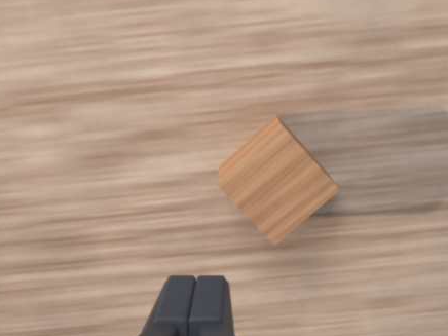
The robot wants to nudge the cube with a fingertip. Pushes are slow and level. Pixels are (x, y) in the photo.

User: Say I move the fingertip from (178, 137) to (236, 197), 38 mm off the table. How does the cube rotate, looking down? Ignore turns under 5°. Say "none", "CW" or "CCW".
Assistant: CCW
